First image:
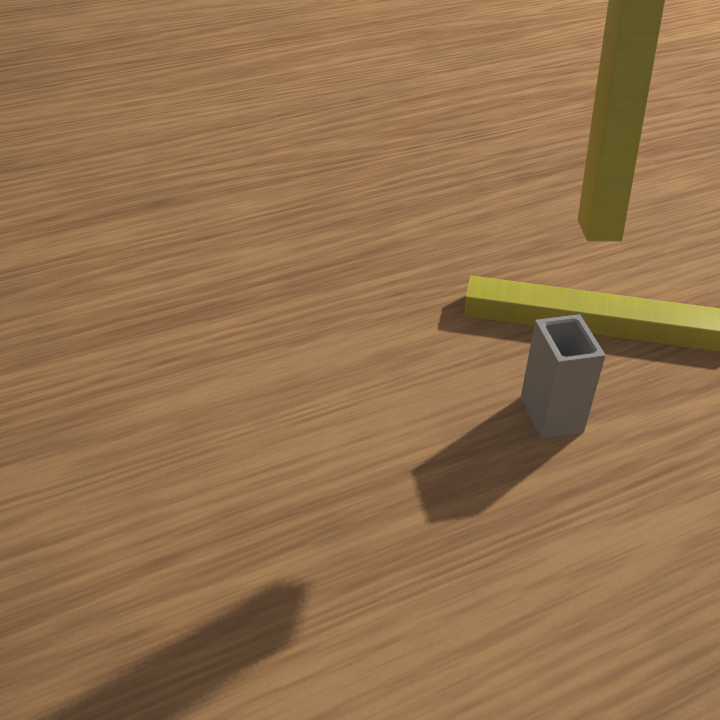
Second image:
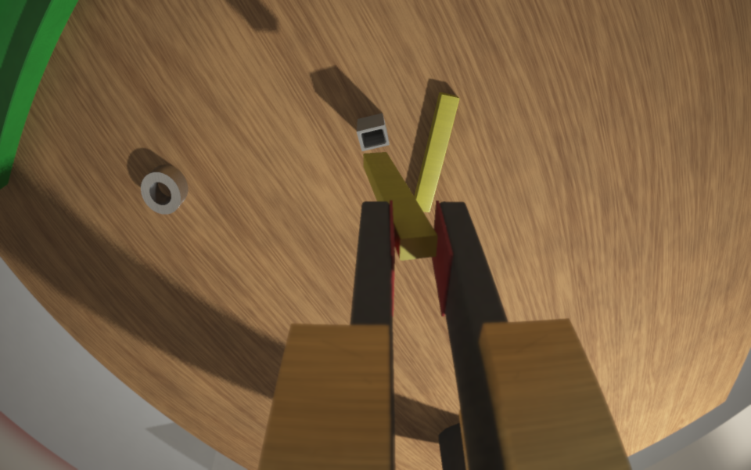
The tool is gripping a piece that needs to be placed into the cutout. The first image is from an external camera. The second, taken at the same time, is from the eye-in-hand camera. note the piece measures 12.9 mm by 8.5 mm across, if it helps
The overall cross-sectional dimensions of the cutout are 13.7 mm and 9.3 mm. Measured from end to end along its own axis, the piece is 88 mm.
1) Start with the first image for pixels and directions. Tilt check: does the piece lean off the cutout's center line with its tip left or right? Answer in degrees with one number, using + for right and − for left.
4

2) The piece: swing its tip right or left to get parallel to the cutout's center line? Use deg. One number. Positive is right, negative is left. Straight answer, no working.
-4
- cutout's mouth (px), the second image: (373, 138)

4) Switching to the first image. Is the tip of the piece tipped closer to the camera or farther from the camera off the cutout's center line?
closer

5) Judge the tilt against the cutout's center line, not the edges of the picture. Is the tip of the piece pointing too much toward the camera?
Yes

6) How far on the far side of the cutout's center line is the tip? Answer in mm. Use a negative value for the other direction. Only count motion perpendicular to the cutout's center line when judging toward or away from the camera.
0.9

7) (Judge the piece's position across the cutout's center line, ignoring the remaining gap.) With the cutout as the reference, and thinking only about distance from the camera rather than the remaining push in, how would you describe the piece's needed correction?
Closer to the camera
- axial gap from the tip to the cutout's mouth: 34.2 mm
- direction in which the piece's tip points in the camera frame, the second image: [-0.17, -0.50, 0.85]
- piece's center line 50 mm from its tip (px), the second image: (395, 199)
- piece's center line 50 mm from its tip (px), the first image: (634, 12)
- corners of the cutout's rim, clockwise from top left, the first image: (544, 323), (576, 319), (595, 351), (562, 355)
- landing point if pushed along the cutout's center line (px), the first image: (574, 335)
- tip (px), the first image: (599, 230)
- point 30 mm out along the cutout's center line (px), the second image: (374, 155)
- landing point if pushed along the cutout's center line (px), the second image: (374, 140)
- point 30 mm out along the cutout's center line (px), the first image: (591, 245)

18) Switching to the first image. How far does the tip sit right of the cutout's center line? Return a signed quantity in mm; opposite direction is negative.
1.0

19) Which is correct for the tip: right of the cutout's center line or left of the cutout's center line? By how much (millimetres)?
right, 1.0 mm

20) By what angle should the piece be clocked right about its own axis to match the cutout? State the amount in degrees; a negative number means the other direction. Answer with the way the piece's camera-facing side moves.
13
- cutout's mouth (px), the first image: (569, 337)
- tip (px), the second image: (375, 160)

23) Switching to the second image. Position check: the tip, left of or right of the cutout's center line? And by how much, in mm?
right, 0.5 mm
